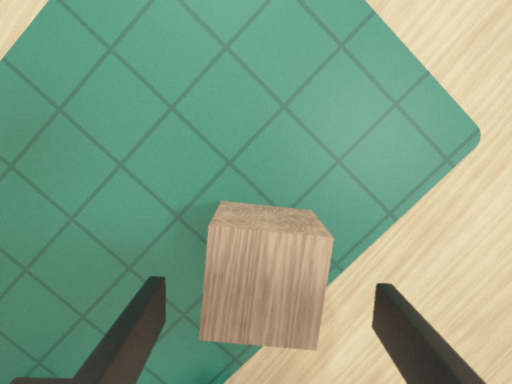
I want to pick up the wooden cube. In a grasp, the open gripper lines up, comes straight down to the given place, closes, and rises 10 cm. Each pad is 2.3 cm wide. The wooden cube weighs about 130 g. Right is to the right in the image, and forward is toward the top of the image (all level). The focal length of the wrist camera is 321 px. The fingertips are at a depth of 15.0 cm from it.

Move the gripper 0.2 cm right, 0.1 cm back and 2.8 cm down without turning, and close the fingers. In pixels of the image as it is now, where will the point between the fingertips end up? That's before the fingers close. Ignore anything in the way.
(270, 276)

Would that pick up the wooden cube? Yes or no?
Yes

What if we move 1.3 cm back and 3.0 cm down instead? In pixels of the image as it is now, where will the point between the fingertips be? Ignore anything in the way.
(267, 295)

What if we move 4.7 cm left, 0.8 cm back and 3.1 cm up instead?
(149, 362)

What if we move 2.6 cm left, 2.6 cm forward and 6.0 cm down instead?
(224, 216)

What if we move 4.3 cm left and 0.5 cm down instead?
(179, 295)

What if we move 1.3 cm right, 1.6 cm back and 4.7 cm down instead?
(287, 286)

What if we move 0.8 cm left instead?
(253, 301)
